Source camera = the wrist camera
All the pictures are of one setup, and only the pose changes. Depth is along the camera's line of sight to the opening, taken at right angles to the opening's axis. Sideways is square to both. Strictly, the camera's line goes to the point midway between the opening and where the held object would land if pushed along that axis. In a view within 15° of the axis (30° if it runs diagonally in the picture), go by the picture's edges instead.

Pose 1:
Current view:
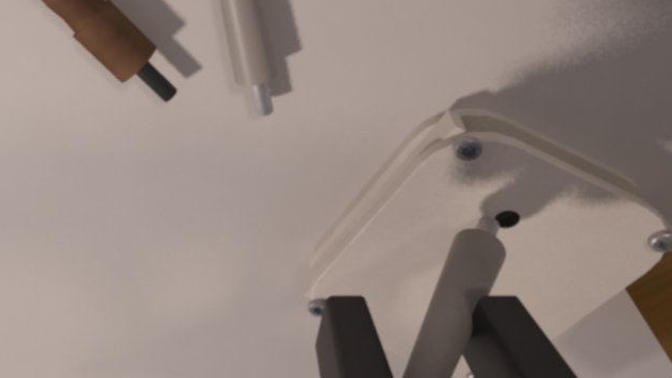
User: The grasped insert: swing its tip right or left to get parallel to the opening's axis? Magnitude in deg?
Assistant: 22 deg left

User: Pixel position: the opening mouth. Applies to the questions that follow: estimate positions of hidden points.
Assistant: (506, 219)

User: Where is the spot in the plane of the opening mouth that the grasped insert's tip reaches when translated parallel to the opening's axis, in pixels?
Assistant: (486, 218)

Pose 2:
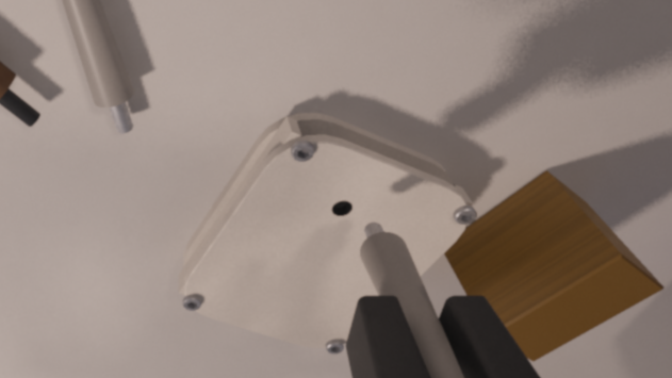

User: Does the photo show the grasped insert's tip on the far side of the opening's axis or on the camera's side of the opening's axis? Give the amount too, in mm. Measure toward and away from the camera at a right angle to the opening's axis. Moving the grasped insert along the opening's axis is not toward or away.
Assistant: 0.7 mm to the camera's side

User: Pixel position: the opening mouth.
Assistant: (342, 208)

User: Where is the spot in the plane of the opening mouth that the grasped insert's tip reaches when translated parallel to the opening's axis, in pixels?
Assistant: (360, 200)

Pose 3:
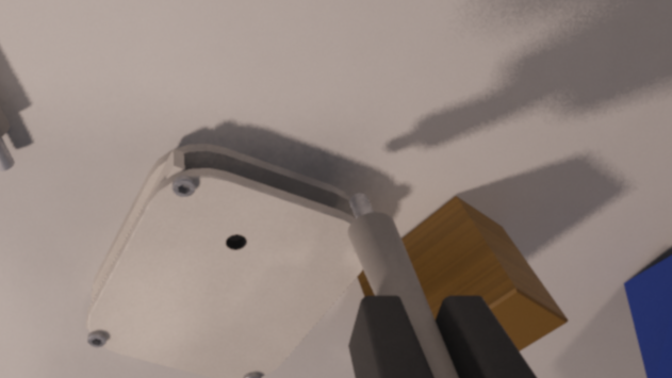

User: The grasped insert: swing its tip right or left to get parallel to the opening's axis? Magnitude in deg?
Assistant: 0 deg

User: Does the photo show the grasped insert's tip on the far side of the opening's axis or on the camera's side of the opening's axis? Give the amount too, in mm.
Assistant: 4.9 mm to the camera's side

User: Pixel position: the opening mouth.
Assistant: (236, 242)

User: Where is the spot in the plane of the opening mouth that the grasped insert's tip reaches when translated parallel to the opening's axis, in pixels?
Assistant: (357, 198)

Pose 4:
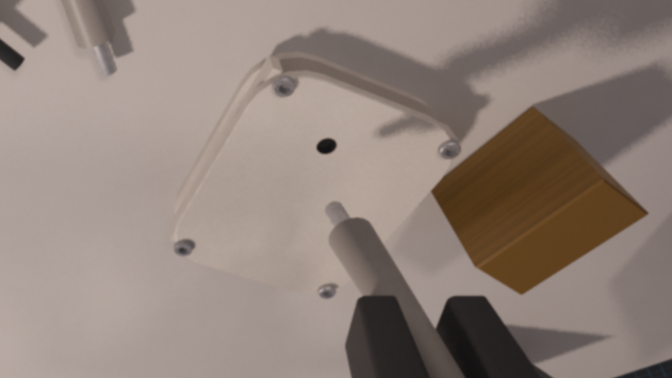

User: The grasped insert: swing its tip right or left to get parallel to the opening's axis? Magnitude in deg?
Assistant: 9 deg right

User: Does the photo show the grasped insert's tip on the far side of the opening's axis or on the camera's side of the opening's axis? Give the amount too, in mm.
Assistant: 2.5 mm to the far side

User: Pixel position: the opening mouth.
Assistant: (326, 146)

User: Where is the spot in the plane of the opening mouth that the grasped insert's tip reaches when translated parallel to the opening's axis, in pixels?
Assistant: (315, 157)

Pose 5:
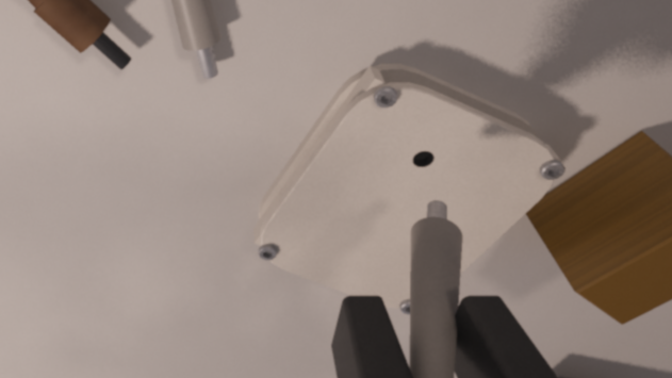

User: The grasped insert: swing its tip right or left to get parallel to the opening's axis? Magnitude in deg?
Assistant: 15 deg left

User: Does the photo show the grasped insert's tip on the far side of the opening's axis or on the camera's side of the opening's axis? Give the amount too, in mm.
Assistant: 2.6 mm to the camera's side

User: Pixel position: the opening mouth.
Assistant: (423, 159)

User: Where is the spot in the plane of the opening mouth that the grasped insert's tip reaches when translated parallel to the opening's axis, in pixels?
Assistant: (413, 154)

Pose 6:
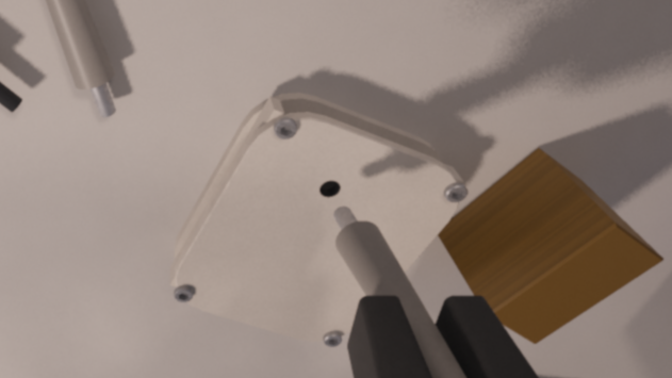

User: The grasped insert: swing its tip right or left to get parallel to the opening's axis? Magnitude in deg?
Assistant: 6 deg right

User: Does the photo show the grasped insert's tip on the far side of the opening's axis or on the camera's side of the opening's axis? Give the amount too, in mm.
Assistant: 1.0 mm to the camera's side

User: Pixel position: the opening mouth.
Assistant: (330, 189)

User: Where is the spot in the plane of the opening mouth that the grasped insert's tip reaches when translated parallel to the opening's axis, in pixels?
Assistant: (330, 185)

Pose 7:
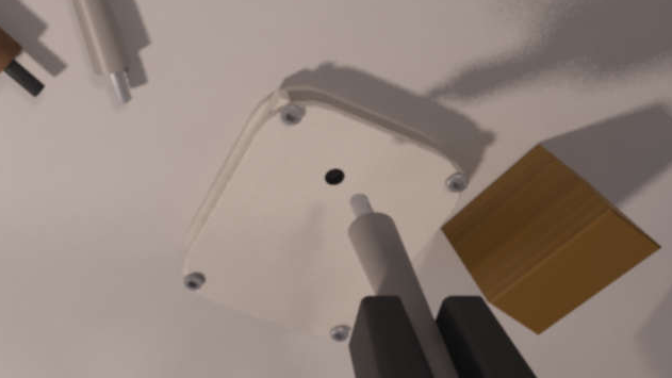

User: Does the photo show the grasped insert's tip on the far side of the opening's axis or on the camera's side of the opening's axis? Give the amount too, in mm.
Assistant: 4.3 mm to the camera's side

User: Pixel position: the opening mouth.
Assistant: (334, 177)

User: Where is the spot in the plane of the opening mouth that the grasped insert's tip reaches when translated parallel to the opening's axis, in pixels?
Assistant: (339, 161)

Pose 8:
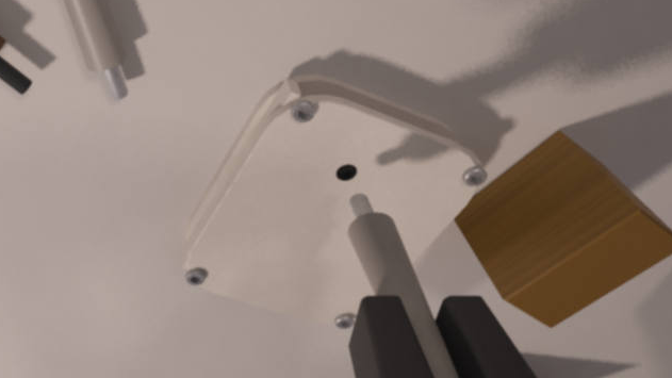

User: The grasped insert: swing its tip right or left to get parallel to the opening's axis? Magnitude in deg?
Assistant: 0 deg

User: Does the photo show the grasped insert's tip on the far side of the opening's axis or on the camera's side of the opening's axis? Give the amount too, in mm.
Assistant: 0.0 mm

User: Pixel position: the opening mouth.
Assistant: (346, 172)

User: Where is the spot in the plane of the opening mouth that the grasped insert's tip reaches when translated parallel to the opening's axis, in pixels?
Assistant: (346, 172)
